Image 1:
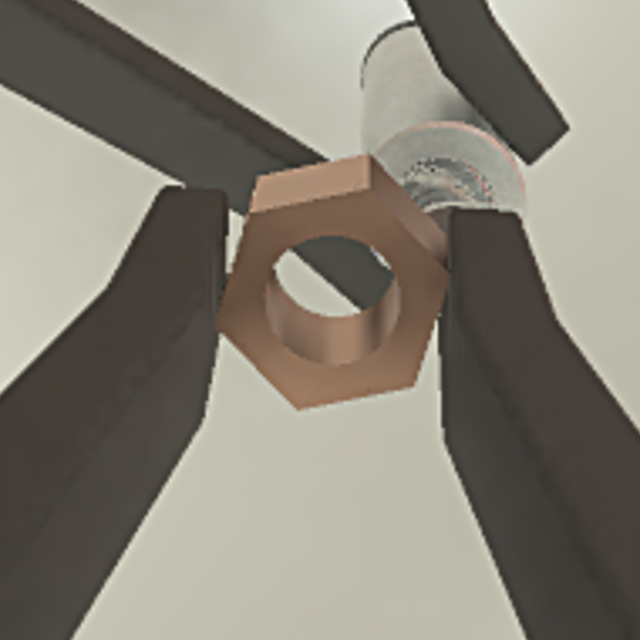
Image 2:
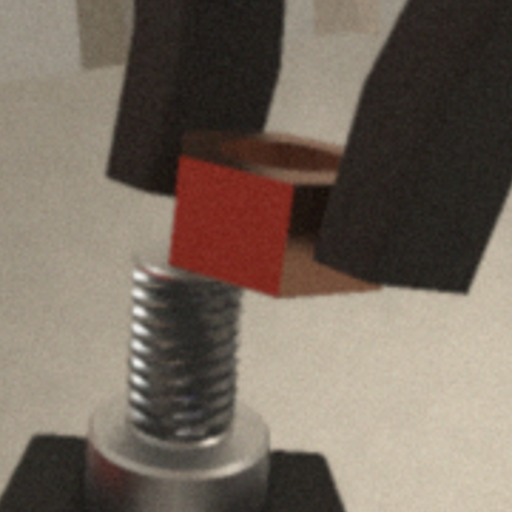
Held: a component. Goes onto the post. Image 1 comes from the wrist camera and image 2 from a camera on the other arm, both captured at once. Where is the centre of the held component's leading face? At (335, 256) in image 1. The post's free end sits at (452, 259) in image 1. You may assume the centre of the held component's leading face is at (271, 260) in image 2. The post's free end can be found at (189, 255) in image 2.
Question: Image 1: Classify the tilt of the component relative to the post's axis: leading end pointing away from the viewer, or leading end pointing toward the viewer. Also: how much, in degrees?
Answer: Toward, 4 deg
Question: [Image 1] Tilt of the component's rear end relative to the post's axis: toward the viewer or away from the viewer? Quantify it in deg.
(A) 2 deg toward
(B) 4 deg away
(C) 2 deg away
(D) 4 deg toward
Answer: B
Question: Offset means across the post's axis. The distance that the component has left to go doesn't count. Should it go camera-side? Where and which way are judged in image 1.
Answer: No.
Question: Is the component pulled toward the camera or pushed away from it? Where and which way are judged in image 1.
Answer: pulled
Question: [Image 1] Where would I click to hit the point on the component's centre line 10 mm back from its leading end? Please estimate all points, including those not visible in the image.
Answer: (332, 299)
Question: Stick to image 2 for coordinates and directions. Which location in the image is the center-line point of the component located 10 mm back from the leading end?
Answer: (285, 157)
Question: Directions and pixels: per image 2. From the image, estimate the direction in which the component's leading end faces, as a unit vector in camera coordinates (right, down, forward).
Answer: [-0.11, 0.98, 0.18]
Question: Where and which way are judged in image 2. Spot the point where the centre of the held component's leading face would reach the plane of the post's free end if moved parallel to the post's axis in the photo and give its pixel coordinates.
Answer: (269, 292)
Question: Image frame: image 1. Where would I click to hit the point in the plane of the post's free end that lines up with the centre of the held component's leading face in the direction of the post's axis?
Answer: (336, 246)
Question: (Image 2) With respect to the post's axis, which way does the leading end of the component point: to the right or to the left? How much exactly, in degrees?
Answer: Left, 3 deg
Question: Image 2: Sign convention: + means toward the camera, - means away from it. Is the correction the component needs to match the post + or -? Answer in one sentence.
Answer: The correction is -.
